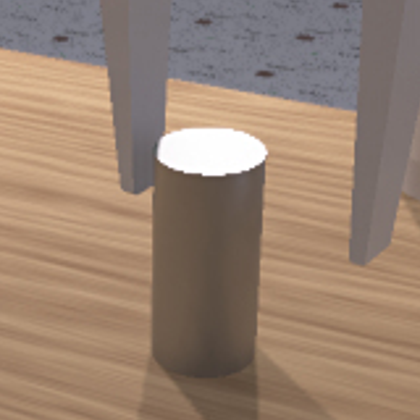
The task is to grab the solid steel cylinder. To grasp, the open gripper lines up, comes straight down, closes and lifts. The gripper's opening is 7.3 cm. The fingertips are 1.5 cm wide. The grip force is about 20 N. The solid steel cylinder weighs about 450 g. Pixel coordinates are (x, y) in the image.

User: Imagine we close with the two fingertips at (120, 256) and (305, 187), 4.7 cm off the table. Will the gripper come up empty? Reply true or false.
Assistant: false
